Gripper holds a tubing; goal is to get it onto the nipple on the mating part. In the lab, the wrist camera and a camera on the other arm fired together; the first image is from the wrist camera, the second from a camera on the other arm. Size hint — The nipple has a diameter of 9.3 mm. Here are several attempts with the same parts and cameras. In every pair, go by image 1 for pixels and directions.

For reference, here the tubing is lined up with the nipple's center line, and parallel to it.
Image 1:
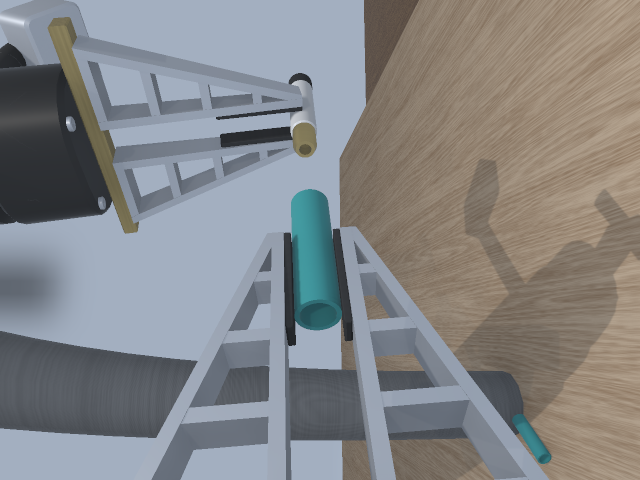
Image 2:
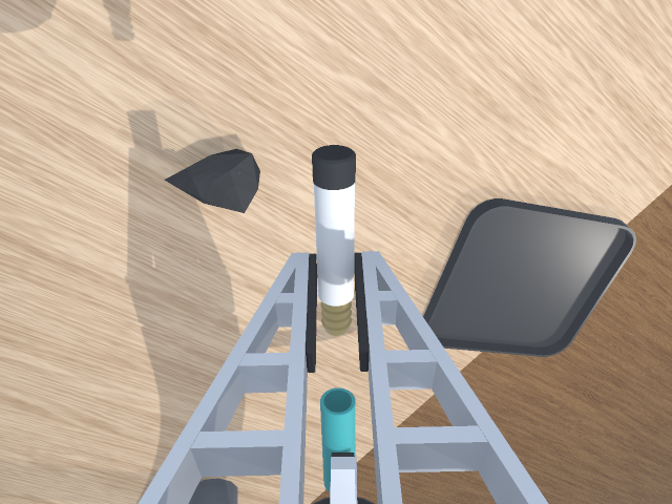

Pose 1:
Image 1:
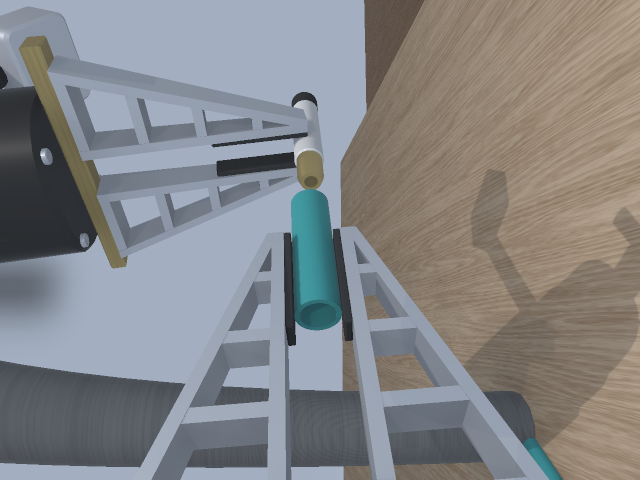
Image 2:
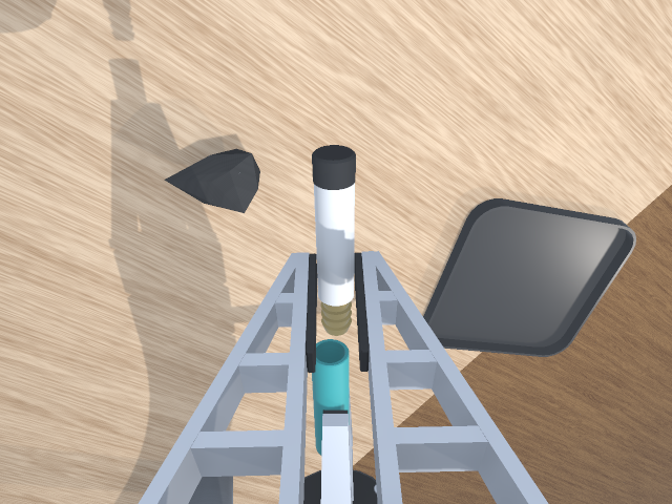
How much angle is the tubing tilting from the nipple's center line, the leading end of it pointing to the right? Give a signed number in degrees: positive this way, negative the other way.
0
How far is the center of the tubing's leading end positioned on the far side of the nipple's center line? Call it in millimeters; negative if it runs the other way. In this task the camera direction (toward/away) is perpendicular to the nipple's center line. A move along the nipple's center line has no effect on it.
2.2
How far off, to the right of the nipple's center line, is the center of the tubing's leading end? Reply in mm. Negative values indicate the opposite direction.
-1.1
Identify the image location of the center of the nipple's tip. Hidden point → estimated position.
(311, 181)
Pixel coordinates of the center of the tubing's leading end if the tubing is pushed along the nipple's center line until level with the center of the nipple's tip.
(308, 187)
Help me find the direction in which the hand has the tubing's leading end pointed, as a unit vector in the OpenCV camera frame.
[-0.06, -0.67, 0.74]
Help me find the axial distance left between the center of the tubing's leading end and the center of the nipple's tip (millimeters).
9.2

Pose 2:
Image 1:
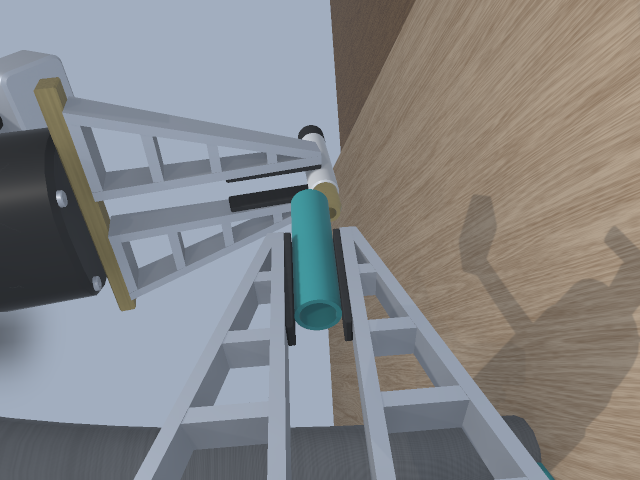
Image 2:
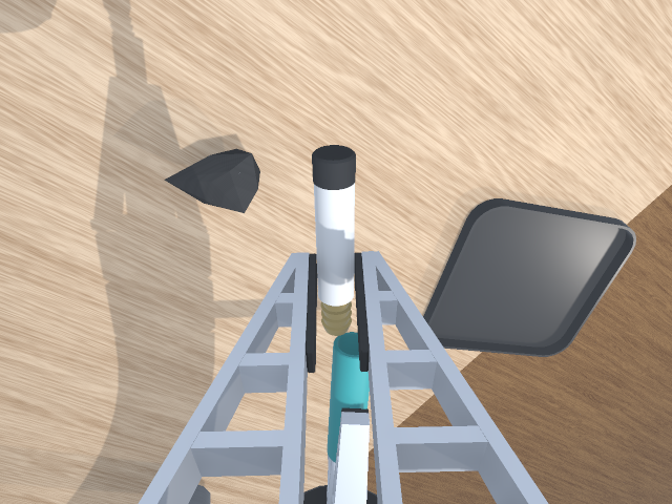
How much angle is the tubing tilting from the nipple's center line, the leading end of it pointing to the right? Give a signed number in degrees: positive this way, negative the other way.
4
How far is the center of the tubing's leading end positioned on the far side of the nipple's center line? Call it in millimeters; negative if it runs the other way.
-6.0
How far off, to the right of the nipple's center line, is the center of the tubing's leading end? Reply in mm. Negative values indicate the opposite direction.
-5.8
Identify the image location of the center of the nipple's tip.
(329, 213)
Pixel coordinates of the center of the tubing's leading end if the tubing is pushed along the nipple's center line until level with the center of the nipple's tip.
(309, 202)
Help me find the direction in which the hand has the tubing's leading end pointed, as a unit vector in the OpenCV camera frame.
[-0.06, -0.67, 0.74]
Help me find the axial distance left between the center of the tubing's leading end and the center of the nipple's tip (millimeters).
0.7

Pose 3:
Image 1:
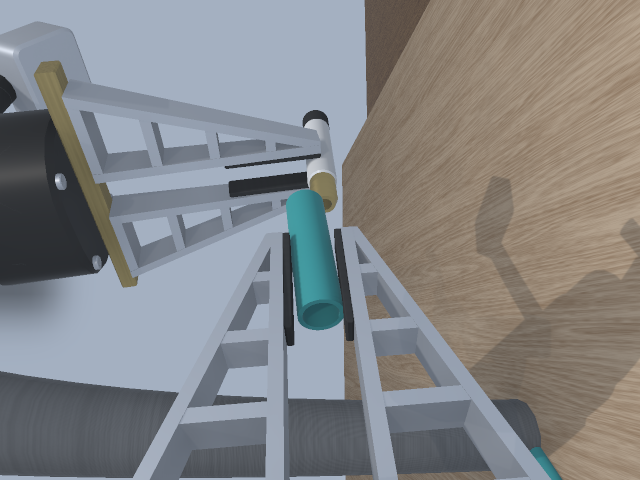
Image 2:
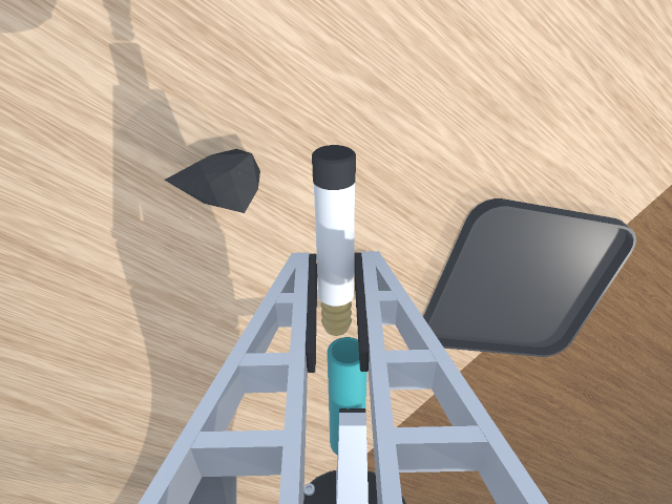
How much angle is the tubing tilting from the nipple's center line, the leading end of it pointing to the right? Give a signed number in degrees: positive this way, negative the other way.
-3
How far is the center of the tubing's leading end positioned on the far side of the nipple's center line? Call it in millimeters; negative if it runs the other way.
-3.4
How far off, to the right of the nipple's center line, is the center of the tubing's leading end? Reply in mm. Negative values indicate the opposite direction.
-6.7
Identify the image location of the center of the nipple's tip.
(325, 204)
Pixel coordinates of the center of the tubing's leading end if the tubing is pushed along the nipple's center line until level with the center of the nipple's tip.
(304, 198)
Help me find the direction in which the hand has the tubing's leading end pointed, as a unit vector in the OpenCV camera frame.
[-0.11, -0.66, 0.74]
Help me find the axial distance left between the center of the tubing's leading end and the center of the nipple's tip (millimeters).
3.2

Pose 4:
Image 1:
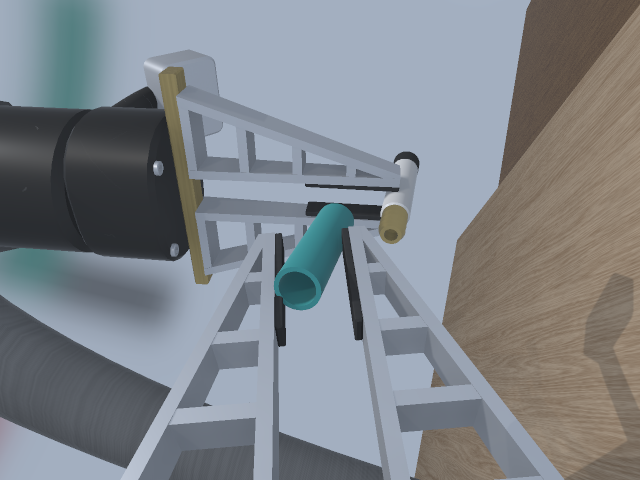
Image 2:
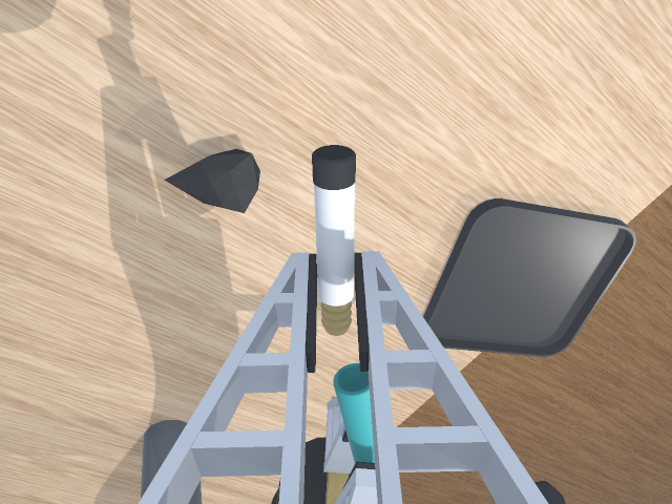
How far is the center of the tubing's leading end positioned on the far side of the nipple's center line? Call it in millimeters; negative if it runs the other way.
-1.0
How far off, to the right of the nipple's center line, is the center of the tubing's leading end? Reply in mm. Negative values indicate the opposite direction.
-18.8
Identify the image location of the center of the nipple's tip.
(390, 235)
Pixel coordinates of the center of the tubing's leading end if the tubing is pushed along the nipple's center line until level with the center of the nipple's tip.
(337, 216)
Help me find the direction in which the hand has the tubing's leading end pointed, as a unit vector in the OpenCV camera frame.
[0.23, -0.40, 0.89]
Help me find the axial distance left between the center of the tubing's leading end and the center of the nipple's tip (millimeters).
2.7

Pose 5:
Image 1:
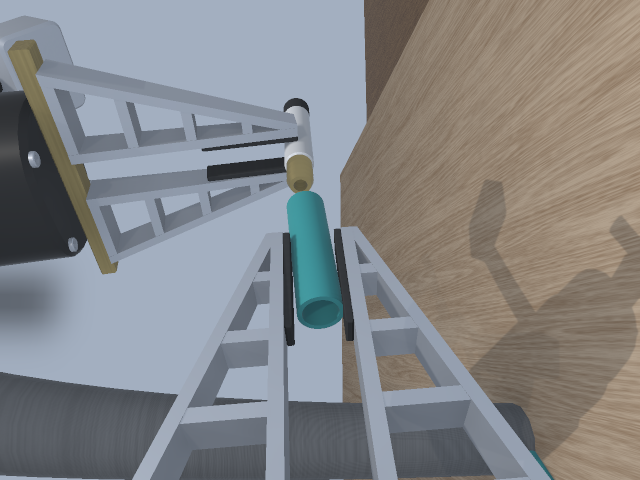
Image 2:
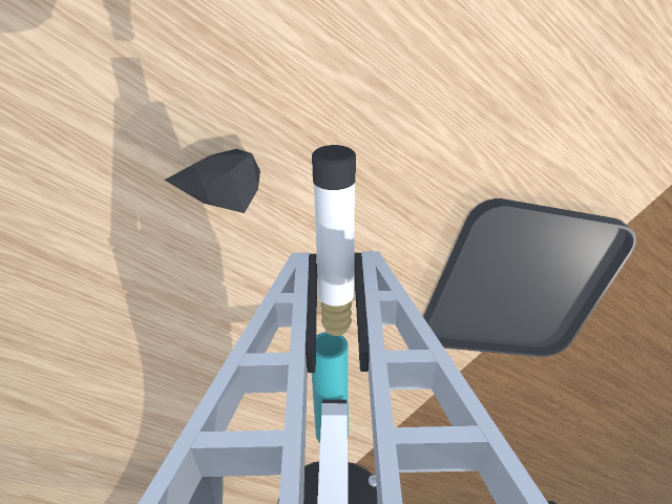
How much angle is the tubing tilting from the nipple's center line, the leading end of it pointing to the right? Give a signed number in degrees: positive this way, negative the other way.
-3
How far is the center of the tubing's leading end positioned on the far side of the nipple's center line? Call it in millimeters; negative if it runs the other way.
2.6
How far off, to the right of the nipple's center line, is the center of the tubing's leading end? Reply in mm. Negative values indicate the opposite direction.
1.2
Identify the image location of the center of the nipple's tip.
(300, 185)
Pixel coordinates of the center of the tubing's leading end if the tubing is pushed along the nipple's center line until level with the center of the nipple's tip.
(304, 191)
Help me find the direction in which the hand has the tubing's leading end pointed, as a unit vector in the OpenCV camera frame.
[-0.11, -0.64, 0.76]
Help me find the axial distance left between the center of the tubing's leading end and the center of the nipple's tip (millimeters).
8.1
